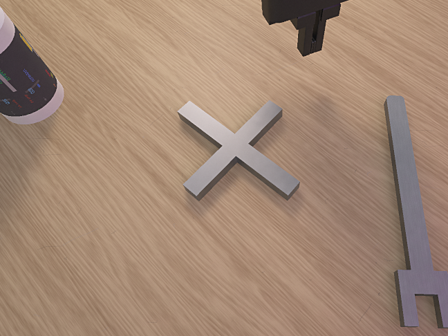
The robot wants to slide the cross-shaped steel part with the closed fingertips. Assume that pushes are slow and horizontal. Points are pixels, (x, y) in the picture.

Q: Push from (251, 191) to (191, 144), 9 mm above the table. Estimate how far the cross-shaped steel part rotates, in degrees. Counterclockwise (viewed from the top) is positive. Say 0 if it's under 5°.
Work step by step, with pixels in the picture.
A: In the picture, it goes mostly left.
The center of mass is at (235, 148).
The push's line passes below the center of mass.
Pushing left, below the center of mass, turns it clockwise.
Answer: -39
